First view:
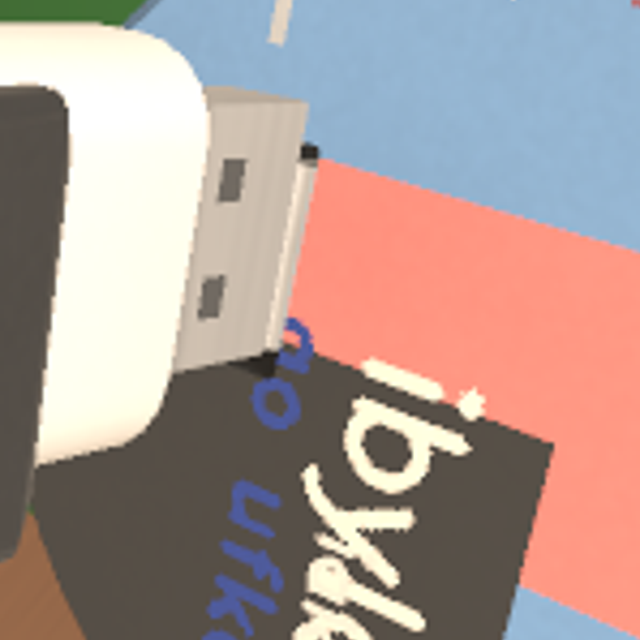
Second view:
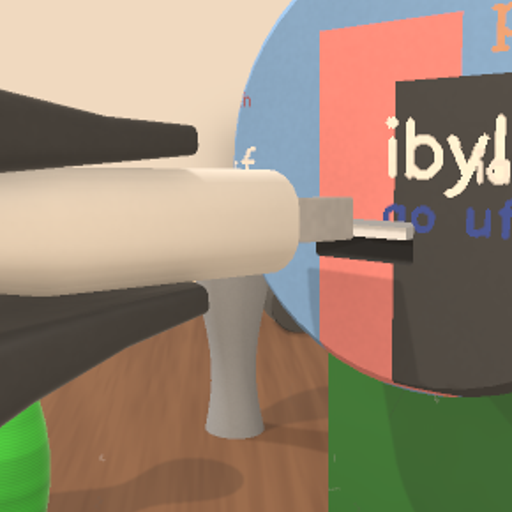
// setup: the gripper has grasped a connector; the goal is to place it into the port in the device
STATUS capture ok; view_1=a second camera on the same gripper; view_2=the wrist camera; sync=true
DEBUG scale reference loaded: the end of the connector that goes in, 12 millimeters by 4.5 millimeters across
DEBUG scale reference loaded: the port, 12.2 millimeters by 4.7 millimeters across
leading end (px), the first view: (247, 220)
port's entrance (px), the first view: (258, 253)
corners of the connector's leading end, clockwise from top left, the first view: (227, 85), (312, 101), (266, 355), (185, 331)
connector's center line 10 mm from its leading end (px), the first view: (122, 235)
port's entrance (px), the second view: (362, 239)
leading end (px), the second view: (307, 217)
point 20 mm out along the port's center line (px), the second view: (248, 266)
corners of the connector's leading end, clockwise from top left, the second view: (265, 198), (354, 196), (354, 239), (265, 236)
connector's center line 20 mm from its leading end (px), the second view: (175, 223)
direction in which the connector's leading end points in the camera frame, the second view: [0.80, -0.06, 0.59]
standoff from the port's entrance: 5.8 mm
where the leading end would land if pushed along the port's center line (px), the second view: (337, 212)
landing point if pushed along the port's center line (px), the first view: (320, 209)
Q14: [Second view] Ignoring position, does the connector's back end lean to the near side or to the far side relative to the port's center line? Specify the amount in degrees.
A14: far side, 1.7 degrees
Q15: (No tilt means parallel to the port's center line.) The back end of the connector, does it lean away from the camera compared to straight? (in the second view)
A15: Yes
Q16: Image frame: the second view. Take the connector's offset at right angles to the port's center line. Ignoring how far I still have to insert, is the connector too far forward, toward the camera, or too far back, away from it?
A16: It's too far back.
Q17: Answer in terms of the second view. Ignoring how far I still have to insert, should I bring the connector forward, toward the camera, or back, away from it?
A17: I should bring it forward.
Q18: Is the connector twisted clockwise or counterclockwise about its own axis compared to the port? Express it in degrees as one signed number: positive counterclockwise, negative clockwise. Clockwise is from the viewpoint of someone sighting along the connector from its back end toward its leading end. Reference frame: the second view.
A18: 3.1
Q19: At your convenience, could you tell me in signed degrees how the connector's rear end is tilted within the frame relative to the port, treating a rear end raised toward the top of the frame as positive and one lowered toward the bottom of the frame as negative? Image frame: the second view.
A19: +5.1°
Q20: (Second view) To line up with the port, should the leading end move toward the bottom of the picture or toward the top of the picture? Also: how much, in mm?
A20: down, 3.7 mm
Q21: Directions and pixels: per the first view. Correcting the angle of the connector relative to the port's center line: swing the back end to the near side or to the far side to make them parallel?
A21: far side
